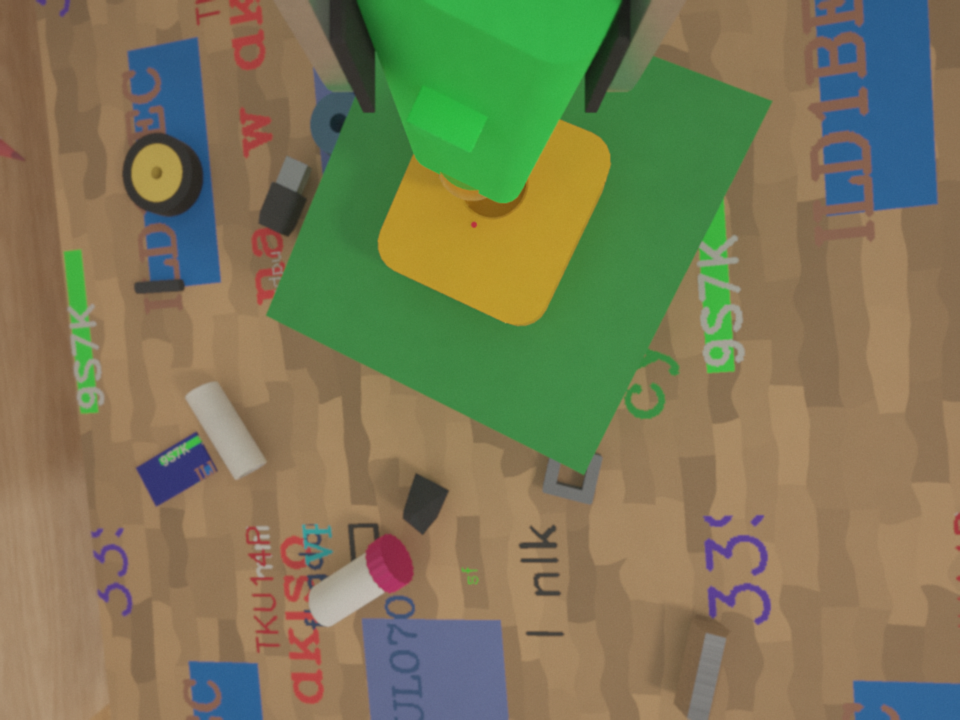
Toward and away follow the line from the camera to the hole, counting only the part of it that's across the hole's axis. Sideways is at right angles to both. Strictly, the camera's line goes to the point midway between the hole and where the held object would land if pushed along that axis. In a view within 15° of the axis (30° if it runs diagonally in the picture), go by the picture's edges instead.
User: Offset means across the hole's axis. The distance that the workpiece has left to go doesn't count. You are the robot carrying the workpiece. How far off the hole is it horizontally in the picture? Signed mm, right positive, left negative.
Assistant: -4 mm

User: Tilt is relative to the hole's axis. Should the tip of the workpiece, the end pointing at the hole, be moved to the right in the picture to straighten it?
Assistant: Yes

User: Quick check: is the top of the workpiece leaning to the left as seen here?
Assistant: No.

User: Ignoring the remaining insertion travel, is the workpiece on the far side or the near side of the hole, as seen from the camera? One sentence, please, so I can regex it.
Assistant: It is on the far side.

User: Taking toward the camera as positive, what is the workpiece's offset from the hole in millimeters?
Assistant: -4 mm

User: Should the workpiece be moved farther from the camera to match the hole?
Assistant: No
